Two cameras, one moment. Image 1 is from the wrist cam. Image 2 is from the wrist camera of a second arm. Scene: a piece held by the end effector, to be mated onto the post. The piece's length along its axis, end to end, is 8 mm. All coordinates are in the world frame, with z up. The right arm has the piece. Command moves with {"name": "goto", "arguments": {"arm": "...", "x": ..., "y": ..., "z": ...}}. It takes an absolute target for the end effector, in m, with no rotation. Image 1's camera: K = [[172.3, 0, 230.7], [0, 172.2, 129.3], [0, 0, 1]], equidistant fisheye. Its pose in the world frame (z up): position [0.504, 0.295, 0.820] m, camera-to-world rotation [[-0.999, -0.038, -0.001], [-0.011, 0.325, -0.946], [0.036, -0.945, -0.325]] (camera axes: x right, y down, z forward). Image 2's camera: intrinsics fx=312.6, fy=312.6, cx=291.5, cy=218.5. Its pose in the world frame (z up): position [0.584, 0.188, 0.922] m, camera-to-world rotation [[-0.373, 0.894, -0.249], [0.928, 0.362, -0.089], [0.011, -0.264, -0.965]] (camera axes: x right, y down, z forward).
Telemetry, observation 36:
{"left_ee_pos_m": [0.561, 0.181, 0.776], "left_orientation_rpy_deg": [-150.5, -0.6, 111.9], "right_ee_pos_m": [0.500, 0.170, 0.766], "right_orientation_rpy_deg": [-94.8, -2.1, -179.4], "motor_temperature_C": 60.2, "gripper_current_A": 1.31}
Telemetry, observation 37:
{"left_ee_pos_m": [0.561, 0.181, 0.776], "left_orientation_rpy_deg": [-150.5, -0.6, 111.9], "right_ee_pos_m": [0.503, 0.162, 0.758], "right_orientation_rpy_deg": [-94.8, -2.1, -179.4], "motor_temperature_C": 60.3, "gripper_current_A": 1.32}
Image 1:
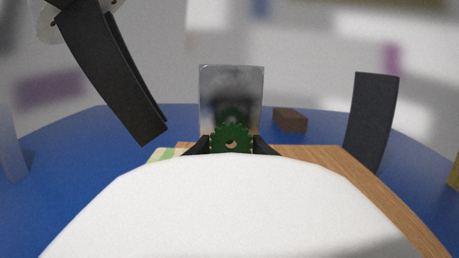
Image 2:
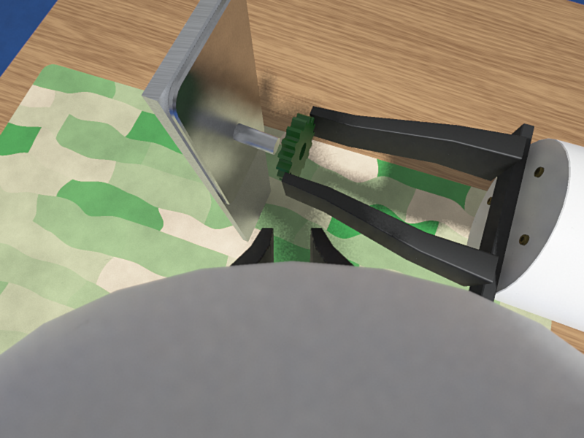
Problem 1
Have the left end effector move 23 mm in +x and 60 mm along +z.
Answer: {"name": "goto", "arguments": {"arm": "left", "x": 0.584, "y": 0.181, "z": 0.836}}
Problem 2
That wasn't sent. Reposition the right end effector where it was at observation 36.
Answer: {"name": "goto", "arguments": {"arm": "right", "x": 0.500, "y": 0.170, "z": 0.766}}
